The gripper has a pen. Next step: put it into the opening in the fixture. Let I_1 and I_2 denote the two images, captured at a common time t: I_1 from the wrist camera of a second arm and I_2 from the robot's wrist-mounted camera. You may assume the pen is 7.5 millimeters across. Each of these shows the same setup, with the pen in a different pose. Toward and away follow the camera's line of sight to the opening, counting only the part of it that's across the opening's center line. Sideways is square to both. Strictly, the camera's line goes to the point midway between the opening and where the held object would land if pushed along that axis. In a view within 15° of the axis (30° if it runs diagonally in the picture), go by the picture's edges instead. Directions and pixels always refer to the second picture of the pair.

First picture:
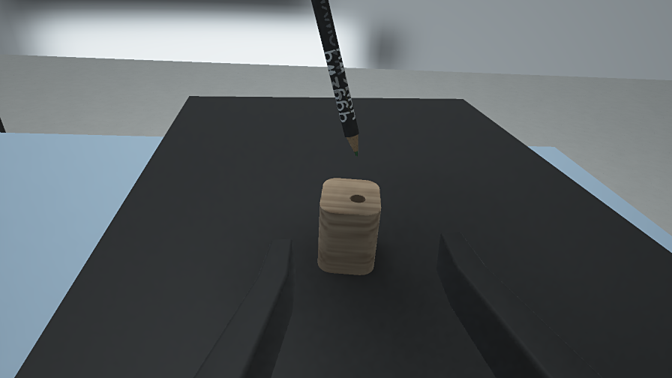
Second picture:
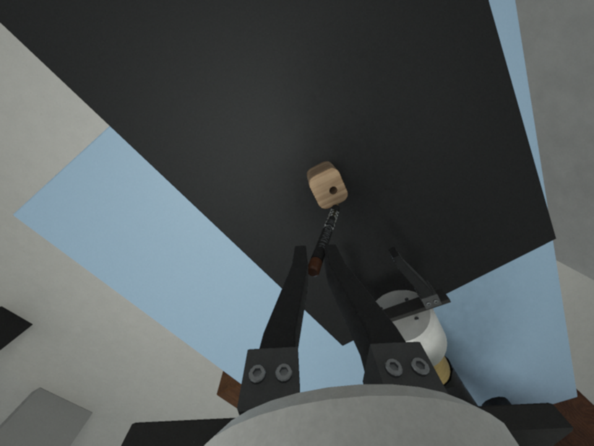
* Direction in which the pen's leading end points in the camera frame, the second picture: [0.29, -0.44, 0.85]
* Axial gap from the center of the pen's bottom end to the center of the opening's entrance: 27.1 mm

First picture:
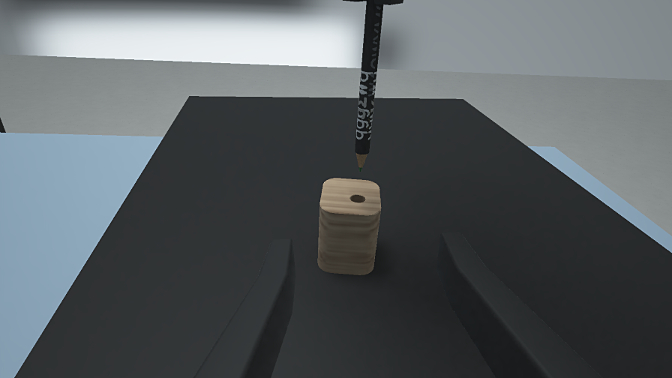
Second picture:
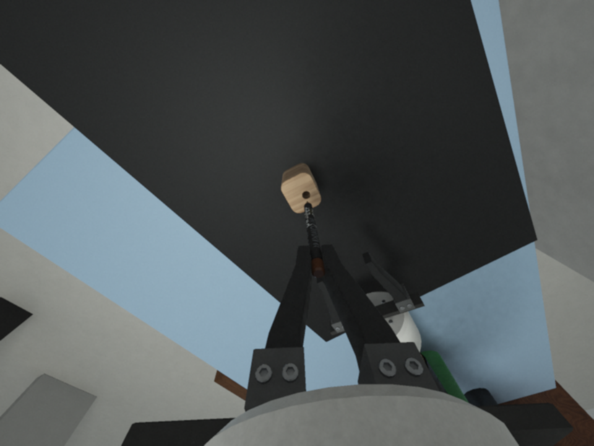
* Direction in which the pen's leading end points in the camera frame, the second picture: [-0.03, -0.47, 0.88]
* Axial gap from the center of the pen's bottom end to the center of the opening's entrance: 16.6 mm

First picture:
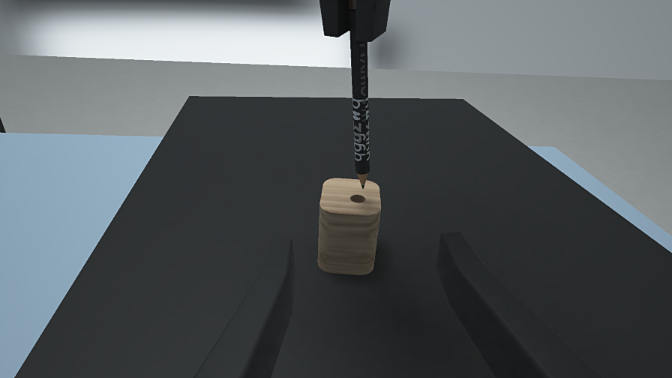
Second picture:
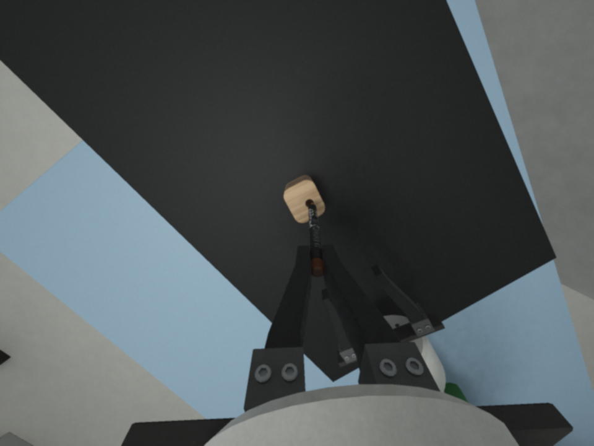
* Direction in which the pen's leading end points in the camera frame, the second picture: [0.02, -0.45, 0.89]
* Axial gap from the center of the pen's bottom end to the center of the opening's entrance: 6.1 mm

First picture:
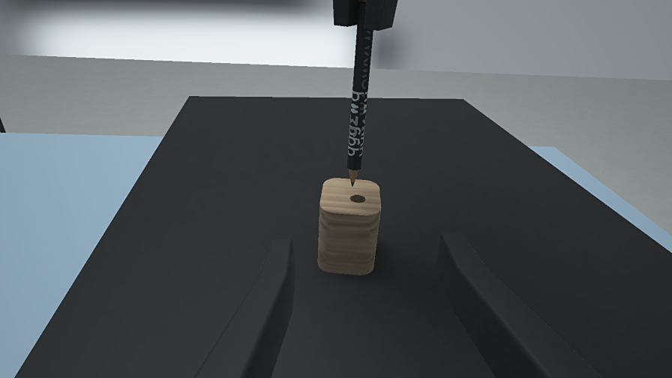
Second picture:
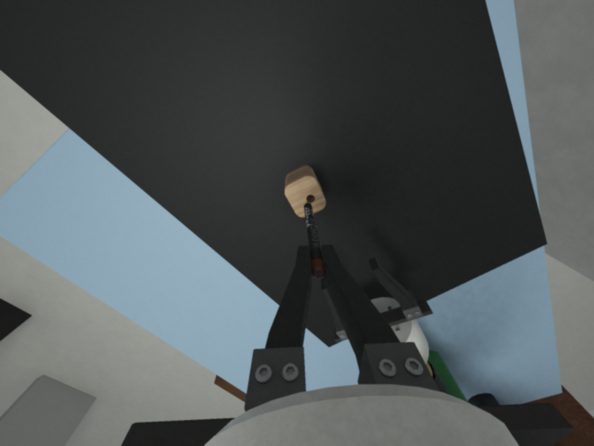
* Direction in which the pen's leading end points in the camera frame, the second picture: [-0.03, -0.47, 0.88]
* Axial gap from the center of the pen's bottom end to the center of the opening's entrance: 6.6 mm
